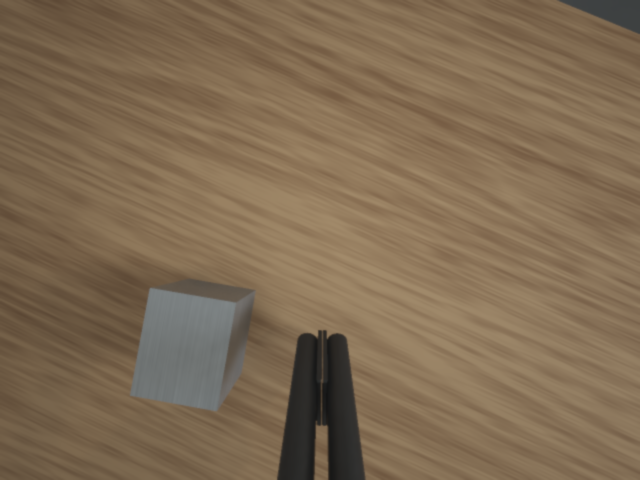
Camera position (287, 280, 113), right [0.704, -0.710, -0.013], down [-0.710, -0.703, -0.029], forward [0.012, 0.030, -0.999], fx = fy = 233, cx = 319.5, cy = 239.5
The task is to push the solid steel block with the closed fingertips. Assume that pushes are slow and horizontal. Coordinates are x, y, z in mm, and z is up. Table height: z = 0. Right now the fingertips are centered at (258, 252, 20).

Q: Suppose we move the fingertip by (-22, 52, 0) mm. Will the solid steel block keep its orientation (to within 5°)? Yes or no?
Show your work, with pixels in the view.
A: The push goes from (322, 349) to (190, 296).
In the view, it goes mostly left.
The center of mass is at (201, 335). Projected to the push's height, it's at (191, 342).
The push's line passes above the center of mass.
Pushing left, above the center of mass, turns it counterclockwise.
Answer: No
